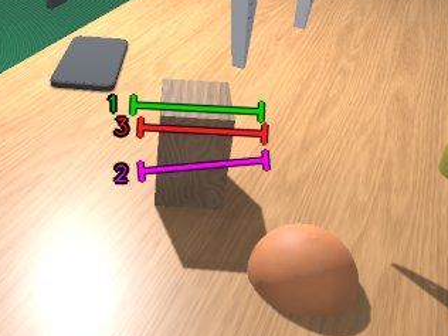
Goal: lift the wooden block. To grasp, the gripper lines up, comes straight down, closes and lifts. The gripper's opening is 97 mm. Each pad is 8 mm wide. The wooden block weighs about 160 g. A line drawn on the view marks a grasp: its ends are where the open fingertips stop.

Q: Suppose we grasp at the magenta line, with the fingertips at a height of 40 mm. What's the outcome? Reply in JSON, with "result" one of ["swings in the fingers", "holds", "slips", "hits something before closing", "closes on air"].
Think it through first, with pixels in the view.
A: Open fingertips: (141, 171) and (265, 160)
Way in: clear.
The fingers overlap it by 38 mm from their tips.
They meet a corner or a slope.
That's too steep for friction to hold.
Answer: {"result": "slips"}
